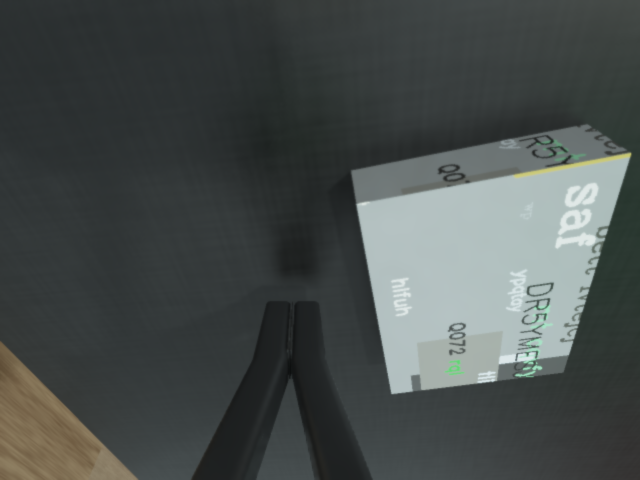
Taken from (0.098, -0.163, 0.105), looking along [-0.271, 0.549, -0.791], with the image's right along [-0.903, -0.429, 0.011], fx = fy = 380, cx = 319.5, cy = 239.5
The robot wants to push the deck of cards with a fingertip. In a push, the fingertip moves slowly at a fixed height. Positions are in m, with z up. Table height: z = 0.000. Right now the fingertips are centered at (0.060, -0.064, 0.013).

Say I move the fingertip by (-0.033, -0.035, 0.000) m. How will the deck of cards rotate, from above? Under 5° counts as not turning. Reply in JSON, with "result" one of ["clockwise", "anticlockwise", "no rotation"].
{"result": "clockwise"}
